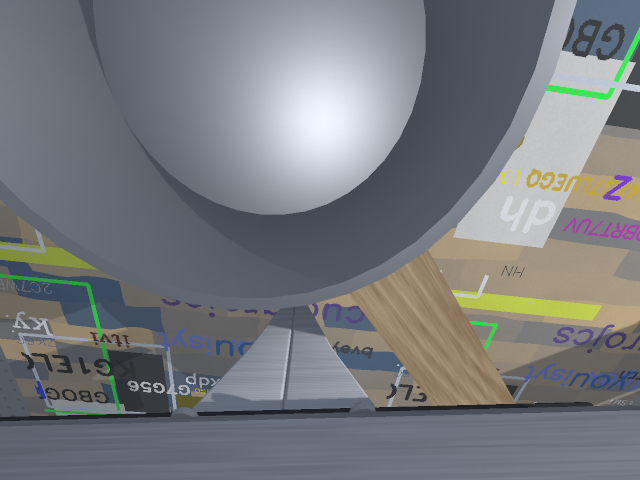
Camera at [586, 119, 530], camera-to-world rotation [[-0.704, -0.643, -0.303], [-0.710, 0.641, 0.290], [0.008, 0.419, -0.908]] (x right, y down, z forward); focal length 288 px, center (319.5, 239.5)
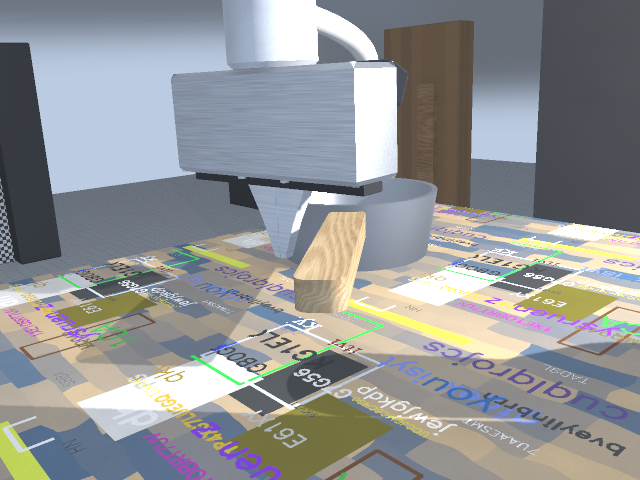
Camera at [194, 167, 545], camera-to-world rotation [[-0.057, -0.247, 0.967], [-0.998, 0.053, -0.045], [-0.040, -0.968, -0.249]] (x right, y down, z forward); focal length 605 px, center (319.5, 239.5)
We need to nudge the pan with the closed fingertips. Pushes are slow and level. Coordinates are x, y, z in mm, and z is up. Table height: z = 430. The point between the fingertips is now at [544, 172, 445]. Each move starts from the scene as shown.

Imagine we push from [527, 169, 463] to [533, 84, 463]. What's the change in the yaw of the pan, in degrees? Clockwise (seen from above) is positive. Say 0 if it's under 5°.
-47

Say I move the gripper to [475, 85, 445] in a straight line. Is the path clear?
No.

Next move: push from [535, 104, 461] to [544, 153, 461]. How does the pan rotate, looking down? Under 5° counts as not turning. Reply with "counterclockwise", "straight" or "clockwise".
clockwise

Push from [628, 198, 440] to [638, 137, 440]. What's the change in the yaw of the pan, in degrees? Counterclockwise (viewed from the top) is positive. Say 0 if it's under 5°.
-36

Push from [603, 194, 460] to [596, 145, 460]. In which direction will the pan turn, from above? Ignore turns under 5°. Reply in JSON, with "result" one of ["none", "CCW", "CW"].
{"result": "none"}

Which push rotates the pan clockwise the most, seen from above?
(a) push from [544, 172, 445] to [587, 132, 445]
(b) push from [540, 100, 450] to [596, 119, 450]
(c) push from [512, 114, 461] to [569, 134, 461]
(c)
